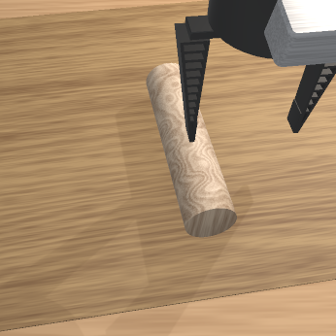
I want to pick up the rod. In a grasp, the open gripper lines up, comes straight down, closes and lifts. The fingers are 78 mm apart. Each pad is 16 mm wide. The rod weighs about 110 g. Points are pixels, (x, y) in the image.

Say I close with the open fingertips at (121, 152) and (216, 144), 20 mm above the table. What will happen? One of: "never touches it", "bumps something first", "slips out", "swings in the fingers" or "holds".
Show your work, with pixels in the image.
Way in: clear.
The fingers overlap it by 18 mm from their tips.
Width at the pads: 37 mm
Once gripped, the pads press on it head-on.
Weight: about 110 g
Center of mass: (186, 142), 5 mm horizontally from the middle of where it's gripped
The pads can hold that.
Answer: holds
